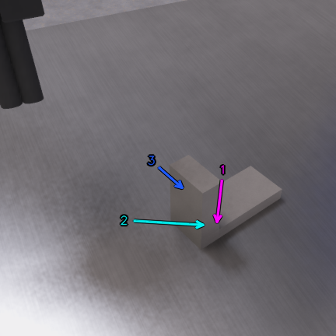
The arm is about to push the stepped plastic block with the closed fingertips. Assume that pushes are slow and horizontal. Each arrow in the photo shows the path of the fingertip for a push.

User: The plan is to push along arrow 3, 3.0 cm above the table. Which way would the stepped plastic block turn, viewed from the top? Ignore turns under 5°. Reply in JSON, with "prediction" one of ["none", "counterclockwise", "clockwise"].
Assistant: {"prediction": "counterclockwise"}
